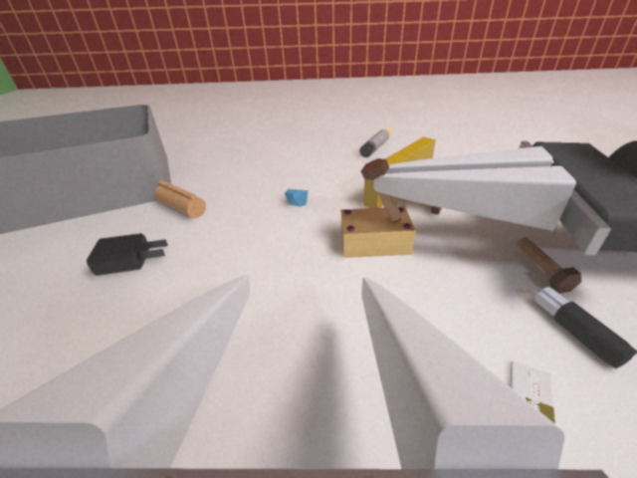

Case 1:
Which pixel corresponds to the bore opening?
(394, 218)
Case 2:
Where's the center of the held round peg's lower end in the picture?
(395, 217)
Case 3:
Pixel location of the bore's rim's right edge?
(401, 219)
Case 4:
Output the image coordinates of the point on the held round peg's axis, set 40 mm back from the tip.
(376, 173)
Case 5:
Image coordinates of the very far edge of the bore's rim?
(394, 214)
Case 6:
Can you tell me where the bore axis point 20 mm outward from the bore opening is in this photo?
(396, 196)
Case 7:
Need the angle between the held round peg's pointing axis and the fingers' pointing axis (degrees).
115°
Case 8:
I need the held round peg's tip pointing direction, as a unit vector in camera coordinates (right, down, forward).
[0.43, 0.76, 0.49]
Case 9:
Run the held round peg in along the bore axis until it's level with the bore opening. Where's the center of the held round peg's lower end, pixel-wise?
(395, 220)
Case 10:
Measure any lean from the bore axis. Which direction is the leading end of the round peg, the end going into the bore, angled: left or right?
right
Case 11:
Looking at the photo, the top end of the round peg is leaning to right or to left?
left
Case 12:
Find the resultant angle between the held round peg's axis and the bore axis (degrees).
25°
